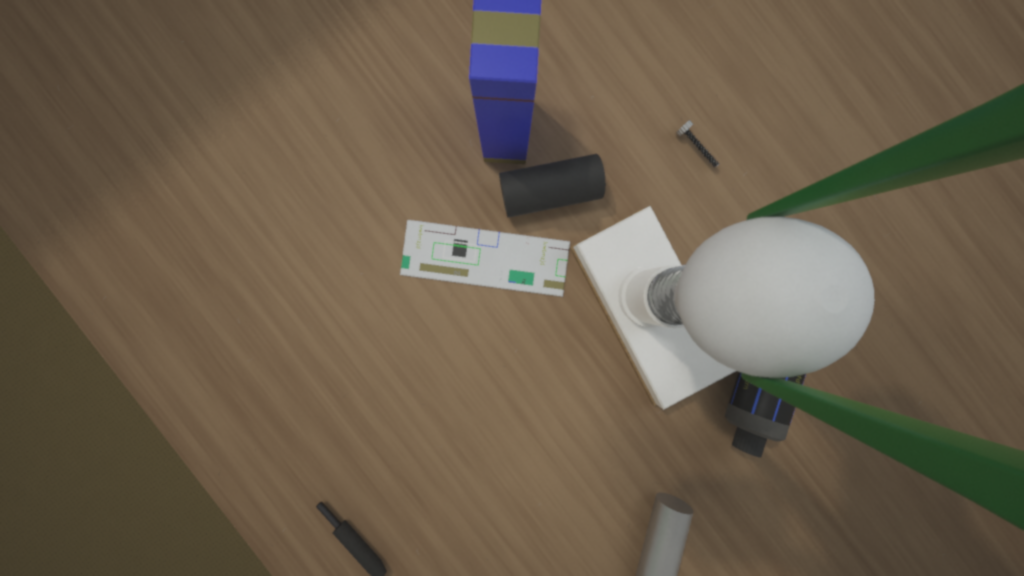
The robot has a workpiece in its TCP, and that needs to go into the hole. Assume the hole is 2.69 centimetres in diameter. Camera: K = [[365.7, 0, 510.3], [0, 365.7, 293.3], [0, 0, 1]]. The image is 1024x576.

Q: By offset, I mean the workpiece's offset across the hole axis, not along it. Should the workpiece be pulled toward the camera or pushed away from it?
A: pushed
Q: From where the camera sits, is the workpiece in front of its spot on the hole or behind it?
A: in front
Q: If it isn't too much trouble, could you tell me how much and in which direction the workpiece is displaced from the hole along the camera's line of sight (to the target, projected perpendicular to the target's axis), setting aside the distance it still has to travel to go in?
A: 2.6 mm toward the camera
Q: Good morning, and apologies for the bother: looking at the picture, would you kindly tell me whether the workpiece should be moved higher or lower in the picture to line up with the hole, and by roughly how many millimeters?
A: Lower, by 0.8 mm
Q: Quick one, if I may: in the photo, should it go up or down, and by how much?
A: Down, 0.8 mm
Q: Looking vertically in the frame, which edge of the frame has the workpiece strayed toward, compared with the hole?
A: The top edge
